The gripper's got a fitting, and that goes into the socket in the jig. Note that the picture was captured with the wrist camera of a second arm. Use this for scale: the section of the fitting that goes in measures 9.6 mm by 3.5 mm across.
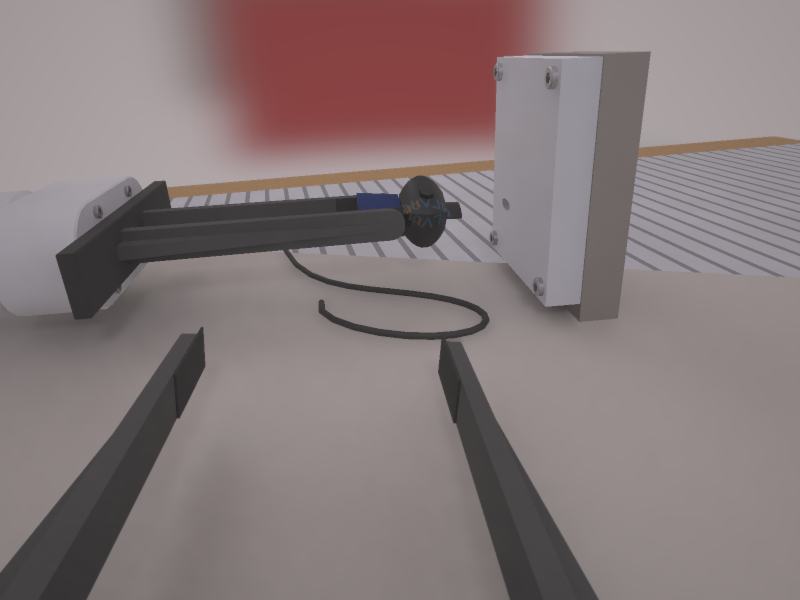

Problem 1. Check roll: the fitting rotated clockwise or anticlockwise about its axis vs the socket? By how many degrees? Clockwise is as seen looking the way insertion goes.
clockwise, 28°
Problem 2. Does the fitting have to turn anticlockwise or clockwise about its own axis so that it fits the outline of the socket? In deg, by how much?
anticlockwise, 28°
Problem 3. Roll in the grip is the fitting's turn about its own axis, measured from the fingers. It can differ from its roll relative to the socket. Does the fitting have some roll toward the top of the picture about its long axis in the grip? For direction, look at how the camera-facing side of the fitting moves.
no
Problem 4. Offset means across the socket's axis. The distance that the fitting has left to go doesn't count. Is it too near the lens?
Yes
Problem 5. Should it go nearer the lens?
No
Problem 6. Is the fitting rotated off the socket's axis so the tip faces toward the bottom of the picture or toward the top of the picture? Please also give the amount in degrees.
down, 2°
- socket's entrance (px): [505, 204]
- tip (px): [459, 210]
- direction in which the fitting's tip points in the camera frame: [0.99, -0.06, 0.11]
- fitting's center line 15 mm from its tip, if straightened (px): [423, 212]
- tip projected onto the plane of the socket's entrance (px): [507, 206]
